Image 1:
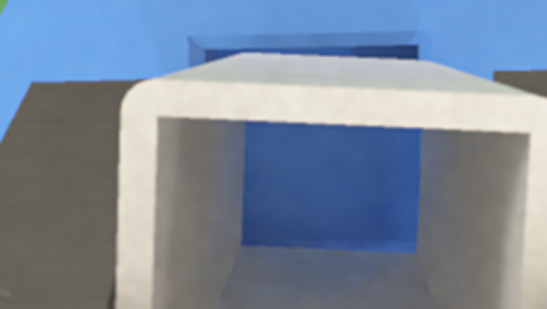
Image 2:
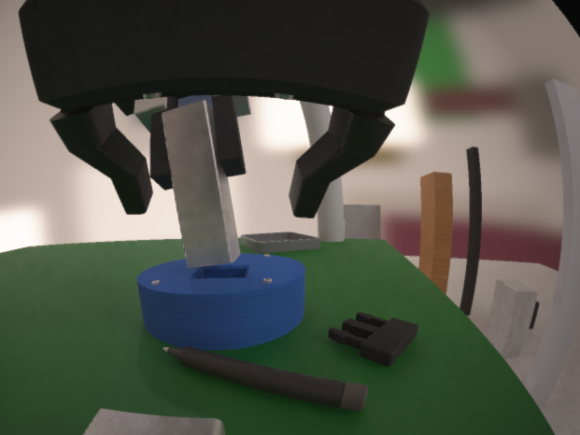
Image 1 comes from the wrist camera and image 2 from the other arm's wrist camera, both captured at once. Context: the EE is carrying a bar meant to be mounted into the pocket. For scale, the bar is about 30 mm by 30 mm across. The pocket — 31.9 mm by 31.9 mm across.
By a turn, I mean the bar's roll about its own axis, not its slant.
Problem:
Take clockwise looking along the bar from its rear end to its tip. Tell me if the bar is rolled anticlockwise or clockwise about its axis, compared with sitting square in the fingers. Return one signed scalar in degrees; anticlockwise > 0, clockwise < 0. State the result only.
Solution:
-4
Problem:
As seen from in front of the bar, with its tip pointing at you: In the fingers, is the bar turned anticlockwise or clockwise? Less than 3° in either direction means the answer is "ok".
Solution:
Anticlockwise
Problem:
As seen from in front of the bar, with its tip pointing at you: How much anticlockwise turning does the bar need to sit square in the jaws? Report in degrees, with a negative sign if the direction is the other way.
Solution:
-4
